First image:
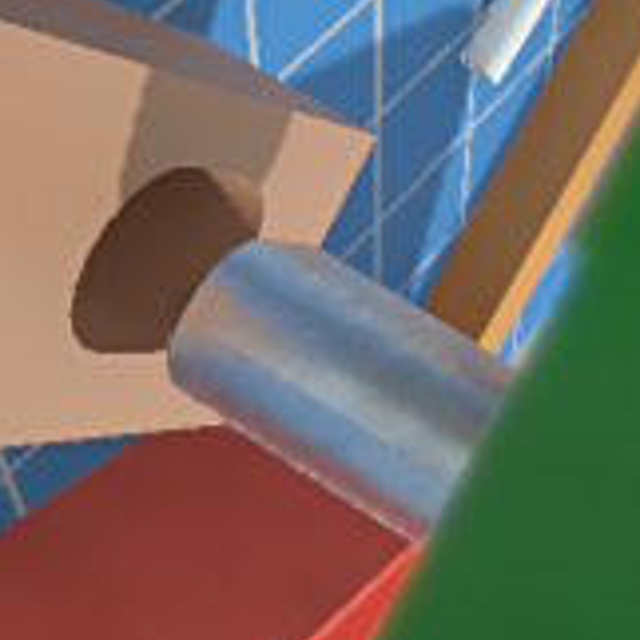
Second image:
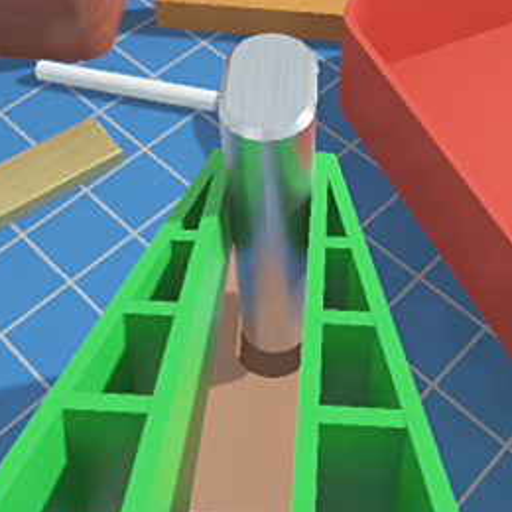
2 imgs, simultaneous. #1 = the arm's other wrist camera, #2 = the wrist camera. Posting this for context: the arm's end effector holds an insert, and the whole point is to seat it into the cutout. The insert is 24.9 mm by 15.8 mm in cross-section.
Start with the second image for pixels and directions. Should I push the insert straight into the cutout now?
Yes. It's lined up and straight, so guide it straight in.
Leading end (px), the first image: (241, 310)
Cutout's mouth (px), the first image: (174, 263)
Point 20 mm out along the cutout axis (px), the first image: (347, 371)
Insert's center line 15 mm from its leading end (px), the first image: (372, 392)
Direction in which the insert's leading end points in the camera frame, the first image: [-0.84, -0.50, 0.20]
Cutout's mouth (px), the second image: (274, 325)
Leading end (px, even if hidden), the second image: (276, 308)
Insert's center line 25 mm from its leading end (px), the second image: (274, 250)
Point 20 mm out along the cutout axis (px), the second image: (273, 283)
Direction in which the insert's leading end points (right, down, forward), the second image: [0.00, 0.59, 0.81]
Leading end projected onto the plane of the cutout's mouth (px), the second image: (277, 323)
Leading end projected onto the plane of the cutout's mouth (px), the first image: (174, 268)
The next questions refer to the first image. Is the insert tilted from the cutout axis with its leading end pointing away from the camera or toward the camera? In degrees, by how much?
0.0°
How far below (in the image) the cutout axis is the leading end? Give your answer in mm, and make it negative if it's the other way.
0.4
